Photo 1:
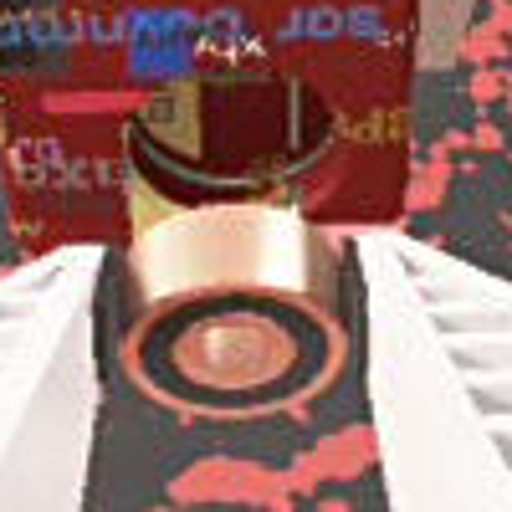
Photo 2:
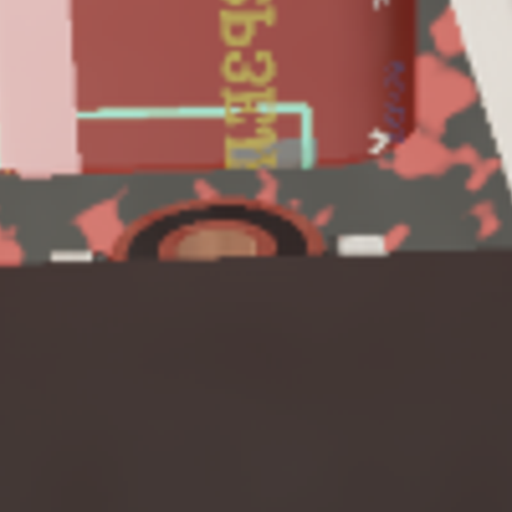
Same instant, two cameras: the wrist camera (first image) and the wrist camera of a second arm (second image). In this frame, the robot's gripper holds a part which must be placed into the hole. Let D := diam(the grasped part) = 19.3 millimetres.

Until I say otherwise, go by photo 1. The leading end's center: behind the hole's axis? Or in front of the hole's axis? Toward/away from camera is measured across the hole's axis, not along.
in front
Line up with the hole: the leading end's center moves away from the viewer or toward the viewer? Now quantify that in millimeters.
away, 2.9 mm
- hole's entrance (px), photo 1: [233, 151]
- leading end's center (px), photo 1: [231, 277]
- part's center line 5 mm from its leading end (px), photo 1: [232, 322]
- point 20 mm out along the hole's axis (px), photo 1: [231, 314]
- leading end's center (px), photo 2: [216, 249]
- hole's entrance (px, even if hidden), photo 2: [208, 50]
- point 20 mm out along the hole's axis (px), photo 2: [215, 252]
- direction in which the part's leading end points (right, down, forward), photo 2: [-0.08, -0.92, -0.37]
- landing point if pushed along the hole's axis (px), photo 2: [210, 63]
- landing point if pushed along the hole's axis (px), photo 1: [233, 129]
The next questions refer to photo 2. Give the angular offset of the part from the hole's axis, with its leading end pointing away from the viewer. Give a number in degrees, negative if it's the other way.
-1.9
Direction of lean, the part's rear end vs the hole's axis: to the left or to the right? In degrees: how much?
right, 1.9°
